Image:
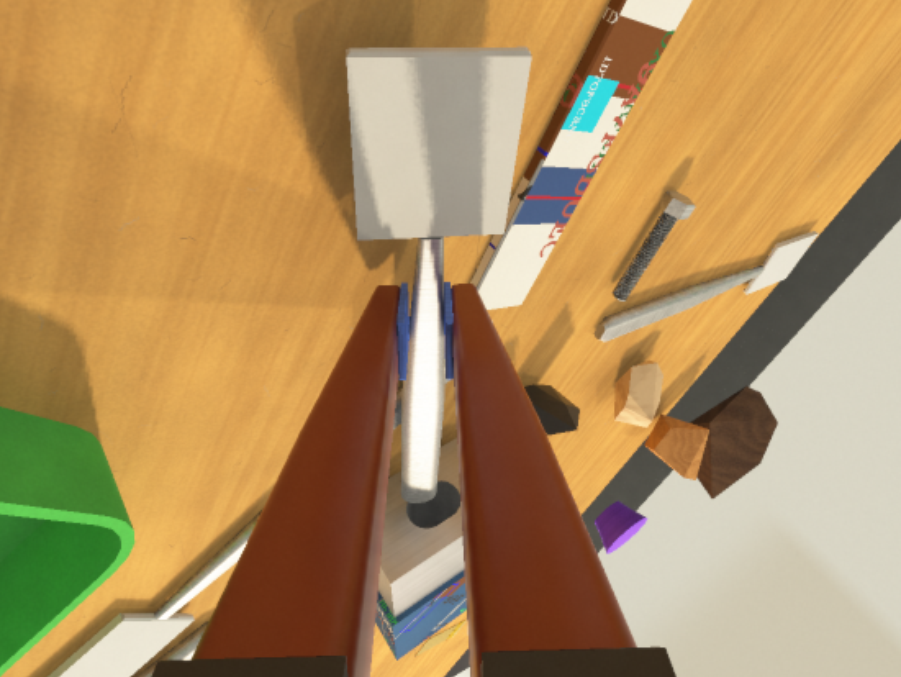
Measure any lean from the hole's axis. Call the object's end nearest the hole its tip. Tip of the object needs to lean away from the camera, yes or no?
Yes
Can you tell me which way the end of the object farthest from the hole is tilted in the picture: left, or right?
Right
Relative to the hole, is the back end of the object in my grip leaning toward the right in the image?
Yes
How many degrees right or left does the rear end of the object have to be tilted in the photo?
2° left.
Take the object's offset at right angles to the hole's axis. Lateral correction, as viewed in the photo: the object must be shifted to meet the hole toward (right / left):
Right
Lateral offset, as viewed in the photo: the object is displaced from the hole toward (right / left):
Left
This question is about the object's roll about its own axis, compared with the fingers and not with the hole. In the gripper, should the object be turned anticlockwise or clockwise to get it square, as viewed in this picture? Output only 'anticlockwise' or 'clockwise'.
clockwise
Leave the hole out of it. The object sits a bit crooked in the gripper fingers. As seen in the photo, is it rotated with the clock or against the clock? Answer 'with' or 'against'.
against
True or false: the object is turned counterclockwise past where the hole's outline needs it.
False
